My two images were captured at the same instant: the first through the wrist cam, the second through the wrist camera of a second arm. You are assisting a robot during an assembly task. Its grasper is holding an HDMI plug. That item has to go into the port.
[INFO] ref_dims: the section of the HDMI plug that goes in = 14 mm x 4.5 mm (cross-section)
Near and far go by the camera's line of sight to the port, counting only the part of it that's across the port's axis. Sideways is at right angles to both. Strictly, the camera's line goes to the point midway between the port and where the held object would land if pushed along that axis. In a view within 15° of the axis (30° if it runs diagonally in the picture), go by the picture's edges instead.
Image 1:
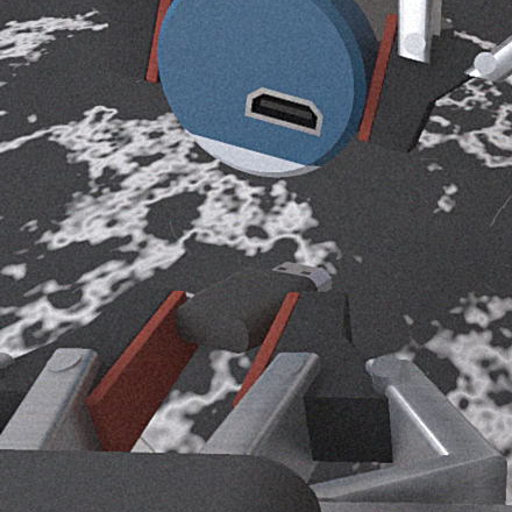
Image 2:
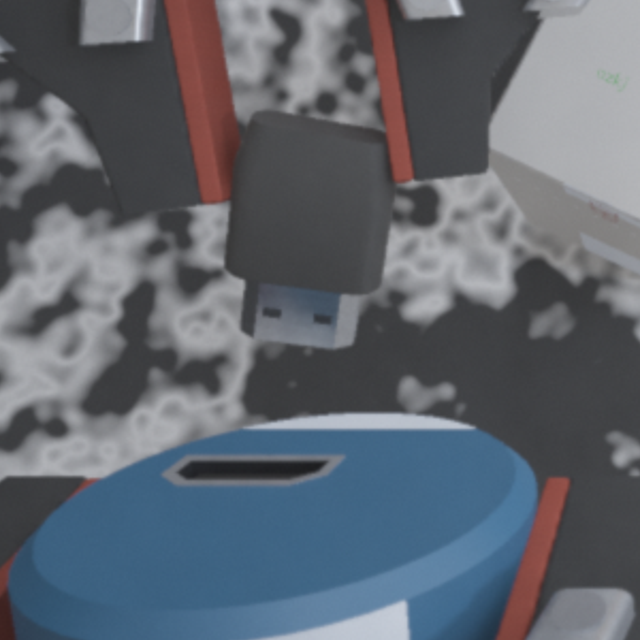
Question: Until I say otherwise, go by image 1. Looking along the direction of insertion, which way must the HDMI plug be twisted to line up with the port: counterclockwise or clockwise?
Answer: clockwise

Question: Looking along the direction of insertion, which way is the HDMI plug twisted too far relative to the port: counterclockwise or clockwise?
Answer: counterclockwise

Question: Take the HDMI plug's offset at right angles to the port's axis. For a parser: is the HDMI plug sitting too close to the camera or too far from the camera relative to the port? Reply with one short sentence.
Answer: It is too far from the camera.

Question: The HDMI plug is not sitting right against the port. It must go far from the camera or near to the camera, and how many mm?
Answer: Near to the camera, by 25.7 mm.

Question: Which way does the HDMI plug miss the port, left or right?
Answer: right

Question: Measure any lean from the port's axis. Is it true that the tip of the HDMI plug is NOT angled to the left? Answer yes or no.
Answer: yes
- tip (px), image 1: (305, 273)
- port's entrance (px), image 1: (284, 110)
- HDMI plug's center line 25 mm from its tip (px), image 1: (228, 319)
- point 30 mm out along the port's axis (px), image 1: (210, 157)
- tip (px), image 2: (297, 337)
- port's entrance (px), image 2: (249, 470)
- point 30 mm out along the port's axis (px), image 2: (216, 174)
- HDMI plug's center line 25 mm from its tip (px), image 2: (319, 161)
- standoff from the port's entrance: 2.8 mm
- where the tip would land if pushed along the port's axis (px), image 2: (299, 357)
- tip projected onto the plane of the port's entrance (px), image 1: (309, 267)
